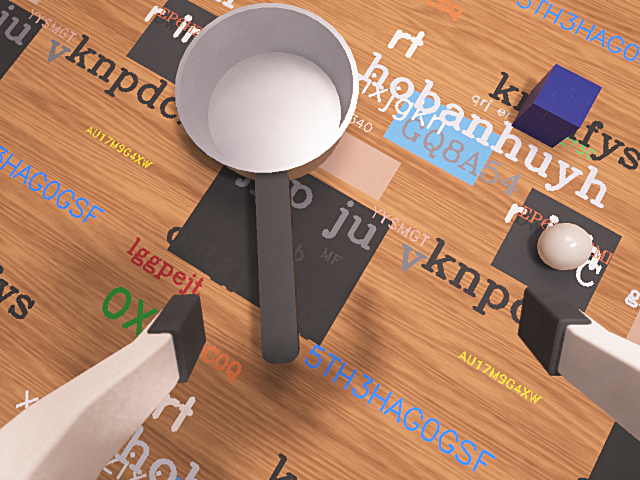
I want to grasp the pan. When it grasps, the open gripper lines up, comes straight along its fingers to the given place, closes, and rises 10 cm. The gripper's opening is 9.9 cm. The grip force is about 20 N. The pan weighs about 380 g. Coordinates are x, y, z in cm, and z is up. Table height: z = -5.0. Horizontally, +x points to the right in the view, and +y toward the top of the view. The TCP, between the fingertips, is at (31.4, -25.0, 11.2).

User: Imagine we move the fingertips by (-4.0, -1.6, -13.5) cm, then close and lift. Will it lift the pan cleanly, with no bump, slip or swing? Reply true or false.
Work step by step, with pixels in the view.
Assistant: Open fingertips: (203, 340) and (359, 337)
Their height above the table: 2.7 cm
Way in: clear.
The fingers overlap it by 1.6 cm from their tips.
Width at the pads: 2.2 cm
Once gripped, the pads press on it head-on.
Weight: about 380 g
Center of mass: (272, 117)
That's more twist than the pads can resist.
Answer: false
